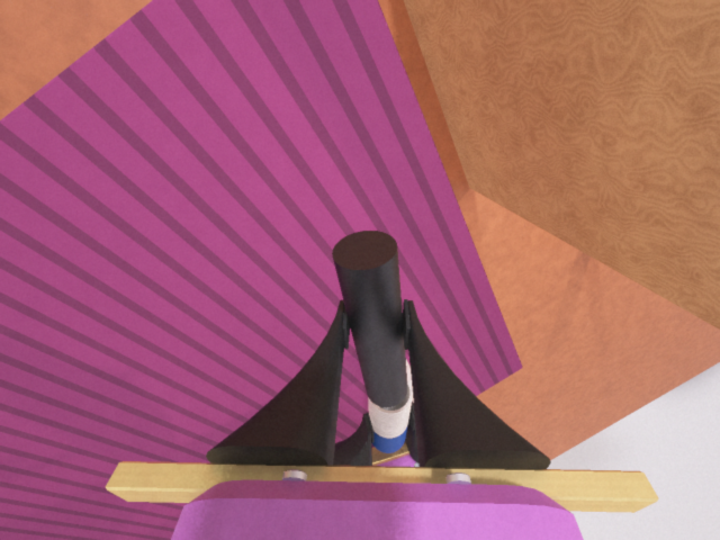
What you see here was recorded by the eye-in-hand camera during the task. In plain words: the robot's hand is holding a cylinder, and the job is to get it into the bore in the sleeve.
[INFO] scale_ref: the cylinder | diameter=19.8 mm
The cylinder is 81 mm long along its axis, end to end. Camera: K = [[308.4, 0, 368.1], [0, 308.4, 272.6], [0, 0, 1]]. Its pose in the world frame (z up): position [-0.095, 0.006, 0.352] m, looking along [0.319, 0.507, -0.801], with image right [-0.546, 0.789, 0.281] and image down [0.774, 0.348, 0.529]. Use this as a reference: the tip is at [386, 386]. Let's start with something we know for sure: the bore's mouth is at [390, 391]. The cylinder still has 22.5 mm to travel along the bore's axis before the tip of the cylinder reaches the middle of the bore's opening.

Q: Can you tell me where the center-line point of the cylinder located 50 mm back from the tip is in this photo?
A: [375, 316]

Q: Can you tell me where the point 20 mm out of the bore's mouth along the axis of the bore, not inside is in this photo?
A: [391, 371]

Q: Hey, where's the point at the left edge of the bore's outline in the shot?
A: [370, 389]

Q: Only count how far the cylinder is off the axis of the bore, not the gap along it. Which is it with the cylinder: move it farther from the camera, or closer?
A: Move it farther from the camera, 10 mm.

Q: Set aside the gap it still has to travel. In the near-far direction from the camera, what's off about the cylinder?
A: It's too near the camera.

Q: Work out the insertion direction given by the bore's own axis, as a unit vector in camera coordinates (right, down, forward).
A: [0.01, 0.75, 0.67]

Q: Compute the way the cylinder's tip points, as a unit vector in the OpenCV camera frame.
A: [0.12, 0.75, 0.65]

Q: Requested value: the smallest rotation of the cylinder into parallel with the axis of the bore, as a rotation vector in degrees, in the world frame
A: [-2, 2, -5]

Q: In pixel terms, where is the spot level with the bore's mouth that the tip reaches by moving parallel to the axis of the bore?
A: [385, 408]

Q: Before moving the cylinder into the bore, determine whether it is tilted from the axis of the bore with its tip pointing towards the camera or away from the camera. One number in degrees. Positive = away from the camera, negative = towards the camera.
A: -0.4

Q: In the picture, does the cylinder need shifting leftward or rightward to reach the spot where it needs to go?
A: It needs shifting rightward.

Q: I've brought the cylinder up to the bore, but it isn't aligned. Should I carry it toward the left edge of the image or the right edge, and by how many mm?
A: The right edge, 2 mm

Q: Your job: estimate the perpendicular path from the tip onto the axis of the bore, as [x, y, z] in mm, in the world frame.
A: [-4.2, 3.6, -8.2]

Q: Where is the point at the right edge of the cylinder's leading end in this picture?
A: [407, 387]
